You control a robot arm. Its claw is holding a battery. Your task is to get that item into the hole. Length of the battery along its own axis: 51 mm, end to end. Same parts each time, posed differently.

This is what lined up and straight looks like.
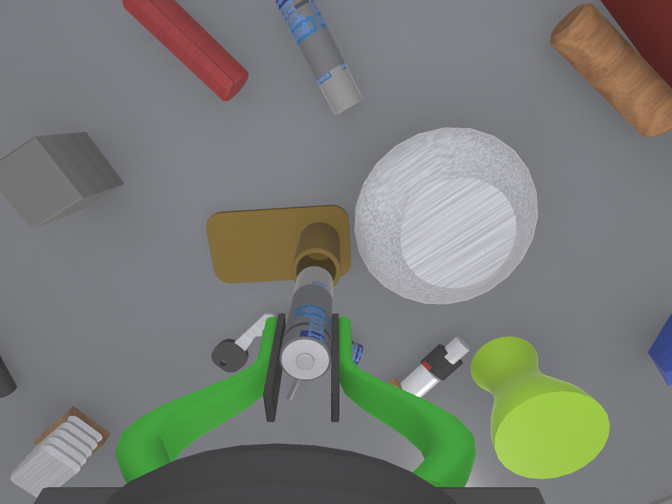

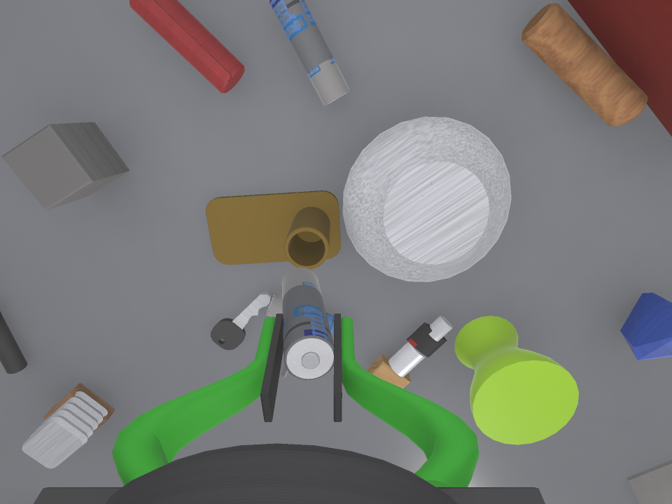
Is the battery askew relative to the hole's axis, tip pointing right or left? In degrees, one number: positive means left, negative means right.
+8
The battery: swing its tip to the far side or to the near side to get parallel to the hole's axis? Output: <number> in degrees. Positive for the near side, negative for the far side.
+2
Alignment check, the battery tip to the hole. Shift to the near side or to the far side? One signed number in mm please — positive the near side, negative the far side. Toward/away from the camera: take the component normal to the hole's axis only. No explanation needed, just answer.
+4.4
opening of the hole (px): (306, 249)
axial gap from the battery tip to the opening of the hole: 28.3 mm

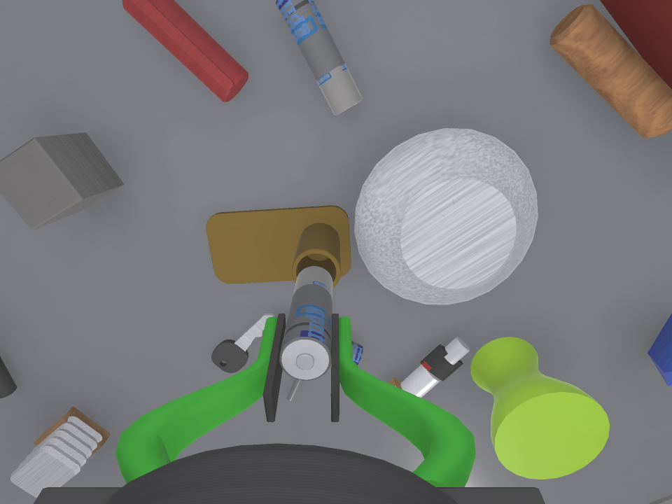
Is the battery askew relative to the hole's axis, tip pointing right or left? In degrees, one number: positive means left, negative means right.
0
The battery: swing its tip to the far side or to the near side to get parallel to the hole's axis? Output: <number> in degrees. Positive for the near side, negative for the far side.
0
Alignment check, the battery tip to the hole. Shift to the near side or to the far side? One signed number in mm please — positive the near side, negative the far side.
-0.4
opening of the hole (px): (316, 272)
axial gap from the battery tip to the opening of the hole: 11.0 mm

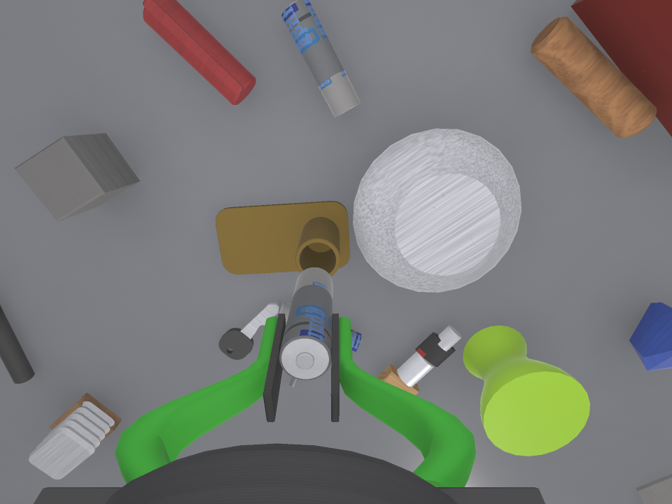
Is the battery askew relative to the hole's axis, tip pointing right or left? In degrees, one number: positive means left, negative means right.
0
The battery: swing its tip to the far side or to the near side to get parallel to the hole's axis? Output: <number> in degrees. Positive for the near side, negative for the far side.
0
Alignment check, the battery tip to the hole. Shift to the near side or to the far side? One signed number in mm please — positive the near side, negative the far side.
0.0
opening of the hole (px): (317, 260)
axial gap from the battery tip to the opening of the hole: 26.5 mm

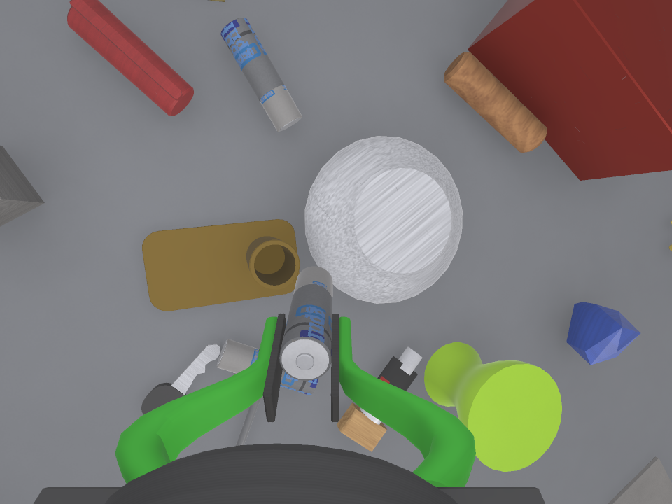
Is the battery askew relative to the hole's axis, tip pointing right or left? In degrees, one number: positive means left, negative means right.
-14
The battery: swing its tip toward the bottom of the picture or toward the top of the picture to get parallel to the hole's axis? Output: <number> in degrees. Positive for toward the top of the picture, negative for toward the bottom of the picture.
-16
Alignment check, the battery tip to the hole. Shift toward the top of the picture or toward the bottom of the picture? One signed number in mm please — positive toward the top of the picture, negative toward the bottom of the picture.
+6.1
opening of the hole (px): (275, 265)
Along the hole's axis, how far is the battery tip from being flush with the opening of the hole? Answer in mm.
Can't tell exactly when looking along the axis: about 0 to 16 mm. A side view would help.

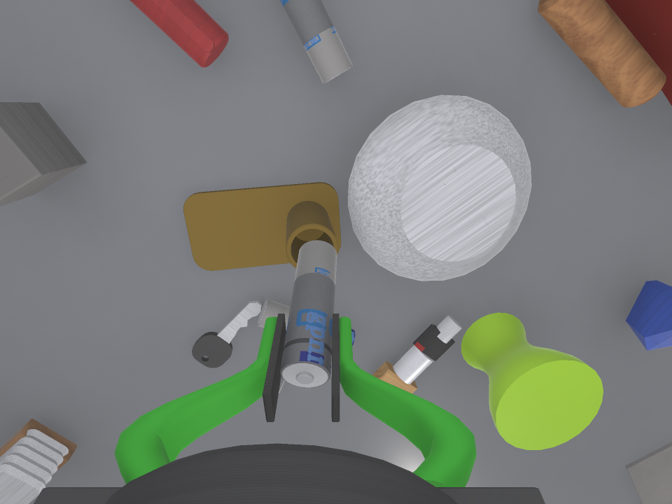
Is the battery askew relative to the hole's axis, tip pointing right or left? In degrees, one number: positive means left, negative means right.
-11
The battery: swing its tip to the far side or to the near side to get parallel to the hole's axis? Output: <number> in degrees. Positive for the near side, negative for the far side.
-22
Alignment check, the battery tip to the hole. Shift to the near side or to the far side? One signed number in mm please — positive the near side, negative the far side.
-0.4
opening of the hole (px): (312, 249)
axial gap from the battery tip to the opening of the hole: 6.9 mm

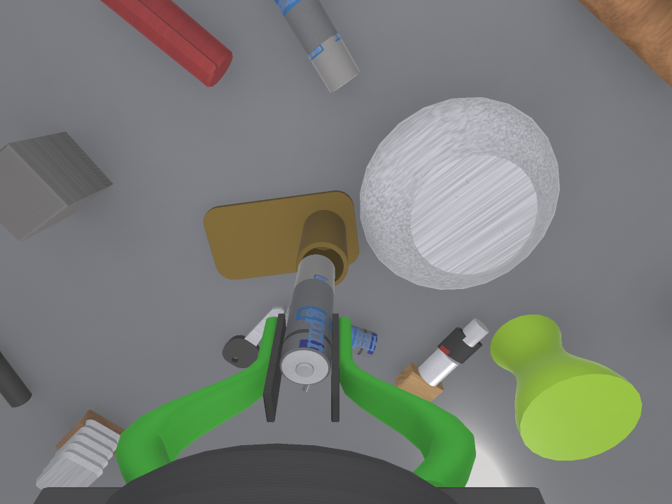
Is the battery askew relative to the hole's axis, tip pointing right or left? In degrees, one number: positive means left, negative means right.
-1
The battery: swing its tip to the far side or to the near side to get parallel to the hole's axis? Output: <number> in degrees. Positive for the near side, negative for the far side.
-6
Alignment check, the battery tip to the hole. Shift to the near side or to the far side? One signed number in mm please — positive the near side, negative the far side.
+0.3
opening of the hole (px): (322, 266)
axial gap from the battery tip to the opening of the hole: 2.5 mm
